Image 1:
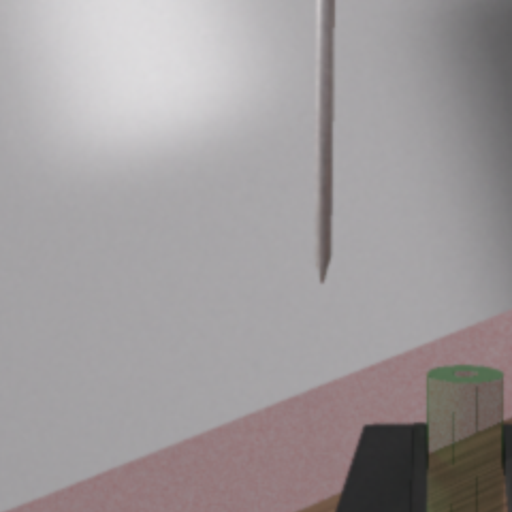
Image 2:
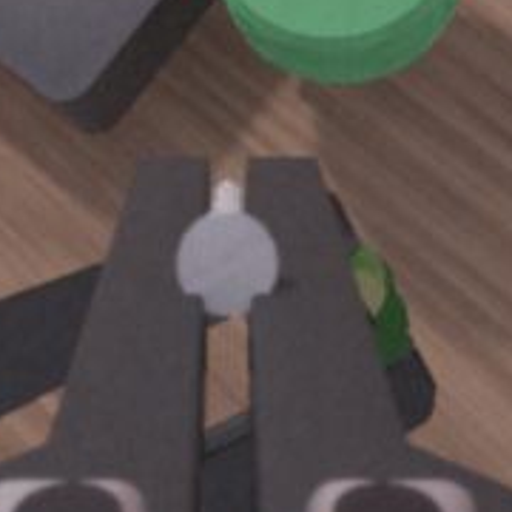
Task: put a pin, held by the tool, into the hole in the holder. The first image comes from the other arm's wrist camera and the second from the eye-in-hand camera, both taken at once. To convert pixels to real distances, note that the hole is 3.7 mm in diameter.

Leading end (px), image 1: (322, 283)
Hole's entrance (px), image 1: (465, 373)
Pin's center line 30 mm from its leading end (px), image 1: (324, 75)
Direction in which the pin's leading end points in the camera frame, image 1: [-0.01, 1.00, -0.01]
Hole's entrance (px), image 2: (359, 323)
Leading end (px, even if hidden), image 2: (227, 191)
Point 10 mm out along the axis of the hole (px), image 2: (368, 338)
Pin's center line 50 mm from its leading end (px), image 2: (227, 236)
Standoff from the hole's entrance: 14.3 mm
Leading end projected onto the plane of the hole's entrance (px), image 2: (227, 184)
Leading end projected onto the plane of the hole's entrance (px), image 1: (320, 382)
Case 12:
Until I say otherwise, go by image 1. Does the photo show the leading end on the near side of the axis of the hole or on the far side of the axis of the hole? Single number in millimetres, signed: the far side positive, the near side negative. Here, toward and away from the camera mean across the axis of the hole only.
-5.7
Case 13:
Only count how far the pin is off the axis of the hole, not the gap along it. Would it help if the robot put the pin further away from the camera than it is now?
Yes
